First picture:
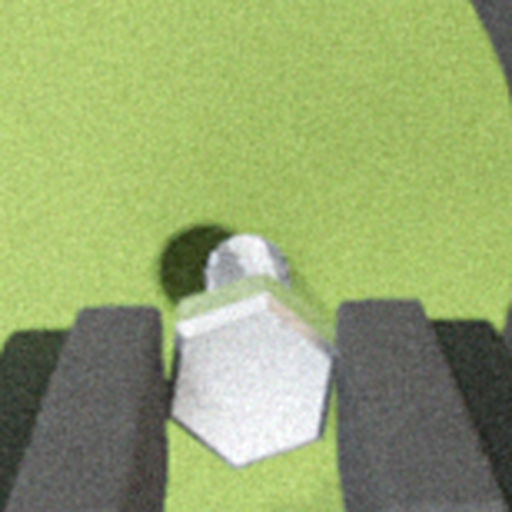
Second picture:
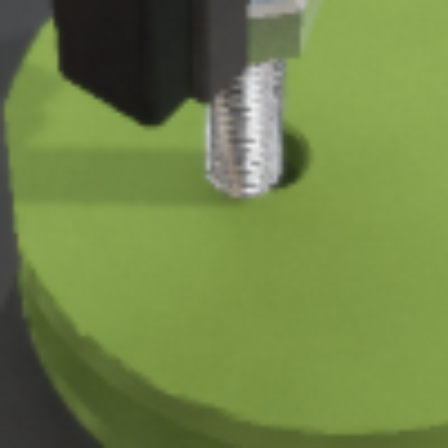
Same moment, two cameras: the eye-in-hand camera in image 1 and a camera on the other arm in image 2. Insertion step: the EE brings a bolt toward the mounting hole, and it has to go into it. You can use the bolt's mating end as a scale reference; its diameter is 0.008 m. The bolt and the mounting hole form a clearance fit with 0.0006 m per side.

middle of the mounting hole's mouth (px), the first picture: (206, 274)
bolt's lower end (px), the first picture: (248, 274)
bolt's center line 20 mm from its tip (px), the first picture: (249, 339)
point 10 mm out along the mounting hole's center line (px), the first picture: (204, 305)
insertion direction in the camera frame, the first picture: [0.01, -0.33, 0.94]
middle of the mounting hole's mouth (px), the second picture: (263, 154)
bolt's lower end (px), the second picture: (243, 171)
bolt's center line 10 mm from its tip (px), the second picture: (245, 111)
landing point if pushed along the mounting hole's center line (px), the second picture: (243, 178)
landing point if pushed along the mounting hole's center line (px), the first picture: (248, 270)
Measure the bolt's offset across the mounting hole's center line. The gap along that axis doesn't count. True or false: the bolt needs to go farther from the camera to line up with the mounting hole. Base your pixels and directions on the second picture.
True
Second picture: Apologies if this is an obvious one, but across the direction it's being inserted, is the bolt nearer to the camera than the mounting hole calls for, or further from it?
nearer
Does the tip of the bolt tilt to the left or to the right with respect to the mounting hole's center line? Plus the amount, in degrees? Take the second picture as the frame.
left, 0.6°
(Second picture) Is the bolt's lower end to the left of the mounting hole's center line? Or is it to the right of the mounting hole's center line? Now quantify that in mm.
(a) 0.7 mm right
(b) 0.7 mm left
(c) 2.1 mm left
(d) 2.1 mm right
c
